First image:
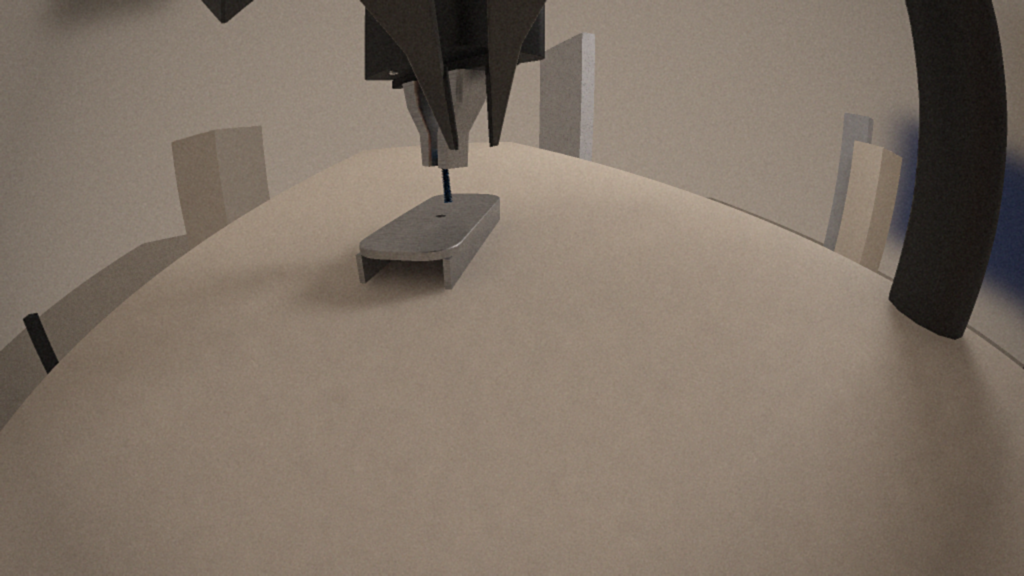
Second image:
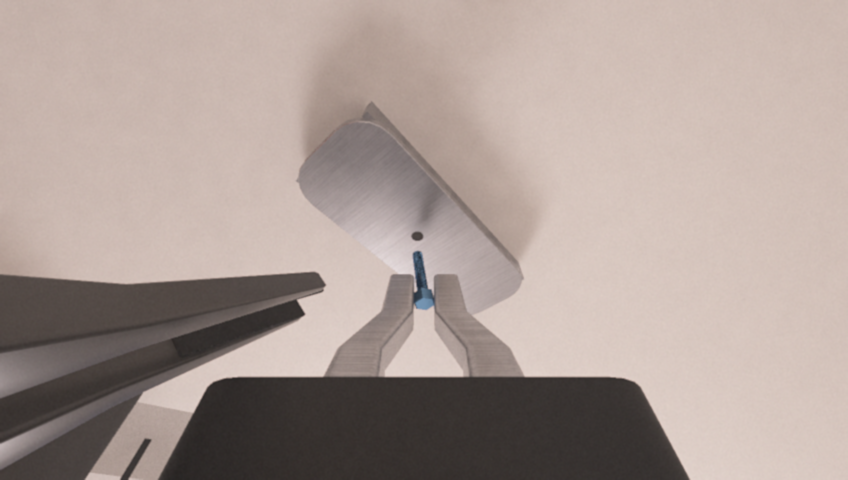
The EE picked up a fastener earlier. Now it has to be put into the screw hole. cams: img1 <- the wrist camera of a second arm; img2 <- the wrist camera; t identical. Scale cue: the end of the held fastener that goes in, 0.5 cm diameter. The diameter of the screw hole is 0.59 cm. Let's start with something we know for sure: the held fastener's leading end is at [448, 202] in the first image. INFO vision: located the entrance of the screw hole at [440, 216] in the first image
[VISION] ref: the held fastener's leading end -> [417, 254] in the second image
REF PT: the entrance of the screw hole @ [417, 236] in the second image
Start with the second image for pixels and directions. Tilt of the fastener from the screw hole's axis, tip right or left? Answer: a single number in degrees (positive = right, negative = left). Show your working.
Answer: Tip at [417, 254]
30 mm back along its center line: [424, 304]
If it were straight, that would be at [416, 304]
The difference has a component of 8.7 px right
At about 2.53 px/mm, that's 8.7 / 2.53 = 3.4 mm
Its back end leans asin(3.4 / 30) = 7° that way, so its tip points left
Final answer: -7

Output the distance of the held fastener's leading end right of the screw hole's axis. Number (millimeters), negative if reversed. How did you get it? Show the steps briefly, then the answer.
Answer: Tip at [417, 254], screw hole at [417, 236]
Gap along the axis ≈ 6.9 mm
Pushed straight in, it lands at [417, 244]
Its miss has a component of 0.4 px right
Scale that way ≈ 2.09 px/mm
Offset = 0.4 / 2.09 = 0.2 mm
Final answer: 0.2

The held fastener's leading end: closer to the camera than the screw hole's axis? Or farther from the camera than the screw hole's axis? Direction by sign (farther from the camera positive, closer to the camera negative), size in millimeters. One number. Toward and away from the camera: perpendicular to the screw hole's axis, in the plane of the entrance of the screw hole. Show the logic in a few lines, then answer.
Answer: The second image: tip at [417, 254], screw hole at [417, 236]
The first image: tip at [448, 202], screw hole at [440, 216]
Let g be the gap along the axis, d the offset away from the second image's camera, and s the offset to the right in the second image
s ≈ 0.2 mm
In the second image it looks 8.4 mm out along the axis: 0.61 g + 0.79 d = 8.4
In the first image it looks 7.4 mm out along the axis: 0.97 g + 0.11 d + 0.21 s = 7.4
Solving: g = 7.0 mm, d = 5.2 mm
Final answer: 5.2

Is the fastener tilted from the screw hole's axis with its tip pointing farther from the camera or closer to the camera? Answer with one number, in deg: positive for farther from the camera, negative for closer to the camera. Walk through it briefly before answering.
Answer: Tip at [417, 254]
30 mm back along its center line: [424, 304]
If it were straight, that would be at [416, 304]
The difference has a component of 0.4 px farther from the camera
At about 1.68 px/mm, that's 0.4 / 1.68 = 0.2 mm
Its back end leans asin(0.2 / 30) = 0° that way
Final answer: 0
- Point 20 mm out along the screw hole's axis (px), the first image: [439, 180]
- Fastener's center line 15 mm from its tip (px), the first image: [445, 175]
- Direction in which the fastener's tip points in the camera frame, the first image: [0.06, 0.94, 0.34]
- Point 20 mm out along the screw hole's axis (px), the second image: [416, 265]
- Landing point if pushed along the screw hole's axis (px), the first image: [448, 214]
